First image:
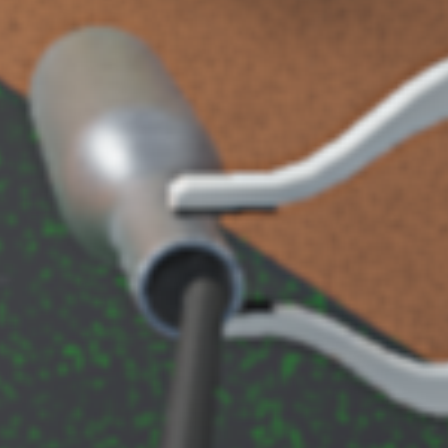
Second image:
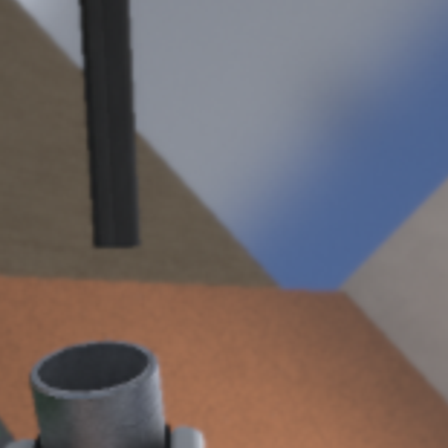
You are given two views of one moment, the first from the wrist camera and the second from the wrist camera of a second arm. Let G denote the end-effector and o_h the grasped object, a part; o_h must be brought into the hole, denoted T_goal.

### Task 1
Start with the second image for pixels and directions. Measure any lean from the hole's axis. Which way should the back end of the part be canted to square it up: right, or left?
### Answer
It should be canted left.

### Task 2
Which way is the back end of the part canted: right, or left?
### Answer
It's canted right.

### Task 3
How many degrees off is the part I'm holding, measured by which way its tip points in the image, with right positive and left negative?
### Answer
-4°

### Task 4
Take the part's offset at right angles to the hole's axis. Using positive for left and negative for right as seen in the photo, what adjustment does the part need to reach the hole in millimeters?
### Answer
+5.5 mm

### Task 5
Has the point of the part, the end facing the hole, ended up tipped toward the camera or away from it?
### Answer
Toward the camera
